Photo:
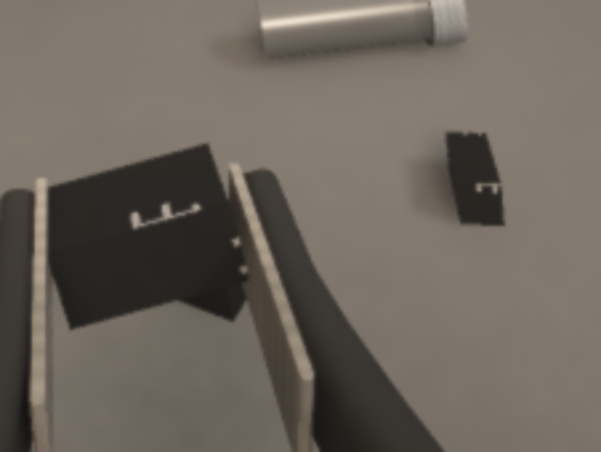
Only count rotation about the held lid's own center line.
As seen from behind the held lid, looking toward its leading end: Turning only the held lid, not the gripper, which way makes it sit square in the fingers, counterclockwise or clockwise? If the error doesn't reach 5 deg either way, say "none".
Clockwise
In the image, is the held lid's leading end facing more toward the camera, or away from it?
Away
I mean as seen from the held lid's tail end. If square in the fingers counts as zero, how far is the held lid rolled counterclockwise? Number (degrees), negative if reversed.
12
